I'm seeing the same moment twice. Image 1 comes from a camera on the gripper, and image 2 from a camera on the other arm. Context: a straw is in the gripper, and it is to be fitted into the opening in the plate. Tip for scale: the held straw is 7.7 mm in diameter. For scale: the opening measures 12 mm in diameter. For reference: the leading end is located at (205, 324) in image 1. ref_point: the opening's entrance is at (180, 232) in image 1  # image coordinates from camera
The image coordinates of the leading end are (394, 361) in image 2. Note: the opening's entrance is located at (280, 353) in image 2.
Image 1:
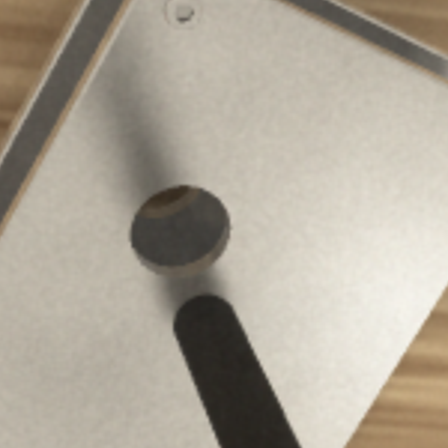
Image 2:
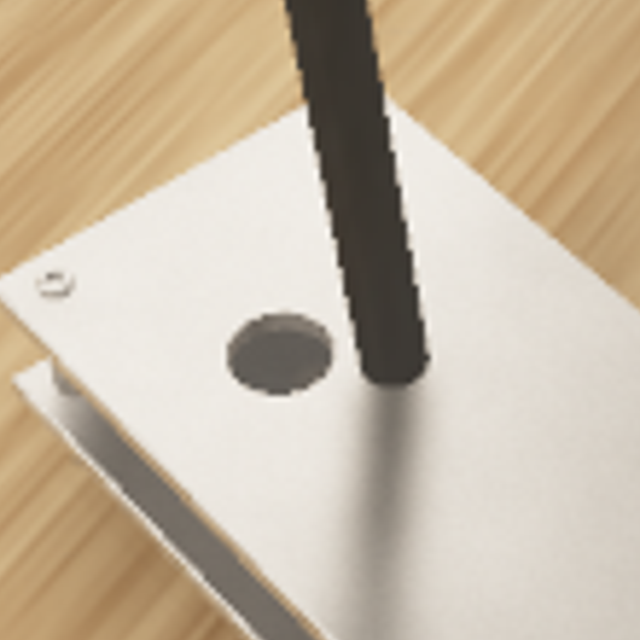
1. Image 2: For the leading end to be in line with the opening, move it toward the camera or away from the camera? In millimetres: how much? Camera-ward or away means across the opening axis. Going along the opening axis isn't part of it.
2.9 mm away
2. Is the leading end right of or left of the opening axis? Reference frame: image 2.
Right
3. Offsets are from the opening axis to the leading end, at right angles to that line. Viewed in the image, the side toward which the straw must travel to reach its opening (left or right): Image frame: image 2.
Left
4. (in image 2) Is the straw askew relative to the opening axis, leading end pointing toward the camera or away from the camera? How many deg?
2° toward
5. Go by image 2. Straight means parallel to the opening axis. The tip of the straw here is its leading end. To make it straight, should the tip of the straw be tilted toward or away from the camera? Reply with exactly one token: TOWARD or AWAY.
AWAY
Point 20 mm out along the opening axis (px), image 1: (213, 313)
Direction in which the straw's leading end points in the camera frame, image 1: [-0.17, -0.31, 0.93]
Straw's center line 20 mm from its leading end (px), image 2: (370, 232)
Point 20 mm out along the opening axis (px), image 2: (267, 226)
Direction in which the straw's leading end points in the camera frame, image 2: [0.12, 0.64, 0.76]
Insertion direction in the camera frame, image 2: [0.03, 0.63, 0.78]
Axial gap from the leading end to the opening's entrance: 0.5 mm
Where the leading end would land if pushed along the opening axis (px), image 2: (394, 364)
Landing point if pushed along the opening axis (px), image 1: (204, 322)
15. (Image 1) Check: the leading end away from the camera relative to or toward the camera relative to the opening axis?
Away
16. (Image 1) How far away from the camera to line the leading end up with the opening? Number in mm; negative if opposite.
-12.6
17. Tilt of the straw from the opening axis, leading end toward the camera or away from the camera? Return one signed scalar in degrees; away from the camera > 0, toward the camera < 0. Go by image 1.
5
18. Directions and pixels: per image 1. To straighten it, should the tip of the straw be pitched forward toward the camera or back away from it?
The tip should be pitched forward toward the camera.
